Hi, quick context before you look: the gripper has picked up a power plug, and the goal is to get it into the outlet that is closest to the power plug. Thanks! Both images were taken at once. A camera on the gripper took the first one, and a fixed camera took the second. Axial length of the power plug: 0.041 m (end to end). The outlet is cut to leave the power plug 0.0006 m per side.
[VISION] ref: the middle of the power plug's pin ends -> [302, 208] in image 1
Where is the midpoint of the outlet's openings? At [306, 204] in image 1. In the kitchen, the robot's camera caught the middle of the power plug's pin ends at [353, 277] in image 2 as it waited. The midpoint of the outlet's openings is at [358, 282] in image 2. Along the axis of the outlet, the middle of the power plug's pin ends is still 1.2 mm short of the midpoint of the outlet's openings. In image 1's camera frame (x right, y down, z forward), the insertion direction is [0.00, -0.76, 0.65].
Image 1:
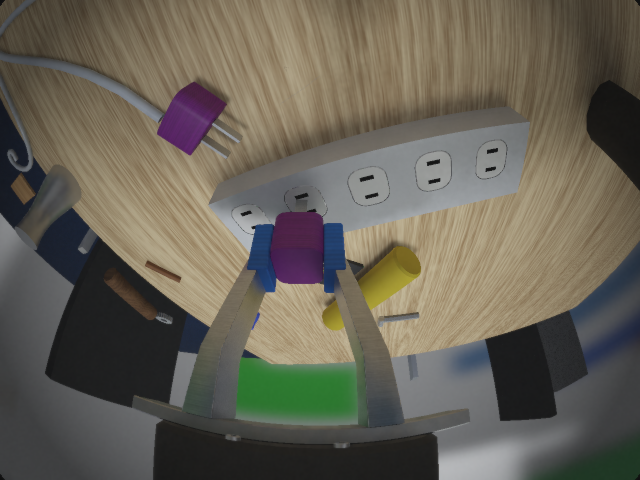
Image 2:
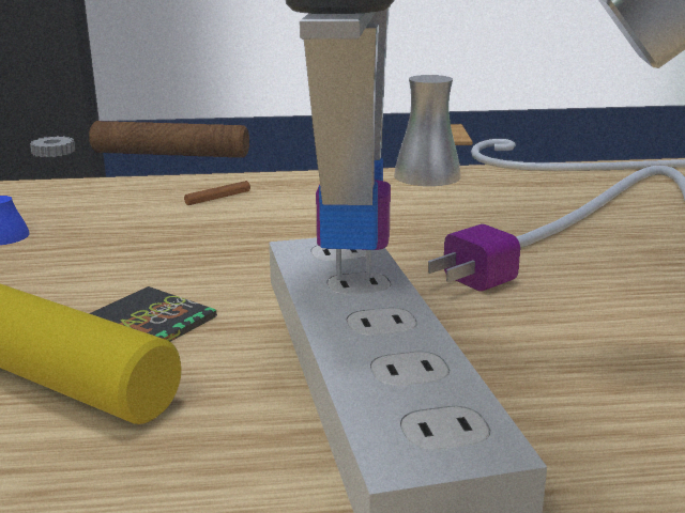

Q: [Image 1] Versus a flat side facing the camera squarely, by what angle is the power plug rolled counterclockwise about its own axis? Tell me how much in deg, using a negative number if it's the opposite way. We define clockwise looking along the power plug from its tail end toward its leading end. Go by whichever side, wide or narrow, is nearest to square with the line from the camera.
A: 7
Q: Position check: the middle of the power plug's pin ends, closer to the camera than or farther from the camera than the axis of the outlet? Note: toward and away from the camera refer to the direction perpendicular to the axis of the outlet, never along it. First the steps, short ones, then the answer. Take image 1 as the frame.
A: Image 1: leading end at [302, 208], outlet at [306, 204]
Image 2: leading end at [353, 277], outlet at [358, 282]
Let g be the gap along the axis, d the offset away from image 1's camera, and s the offset to the right in image 1
s ≈ -1.8 mm
In image 1 it looks 2.8 mm out along the axis: 0.66 g + 0.75 d + 0.01 s = 2.8
In image 2 it looks -2.3 mm across the axis (right is positive): -0.98 d - 0.21 s = -2.3
Solving: g = 1.2 mm, d = 2.7 mm
Final answer: farther
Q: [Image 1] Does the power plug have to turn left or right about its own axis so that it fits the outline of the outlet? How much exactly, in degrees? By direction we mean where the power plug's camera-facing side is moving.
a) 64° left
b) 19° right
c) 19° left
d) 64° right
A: c
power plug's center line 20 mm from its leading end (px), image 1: [300, 234]
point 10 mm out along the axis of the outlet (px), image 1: [305, 216]
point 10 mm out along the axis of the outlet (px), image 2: [358, 261]
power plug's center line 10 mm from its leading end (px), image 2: [353, 256]
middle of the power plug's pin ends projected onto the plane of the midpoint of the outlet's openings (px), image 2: [353, 280]
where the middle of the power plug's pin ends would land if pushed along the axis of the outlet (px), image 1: [302, 207]
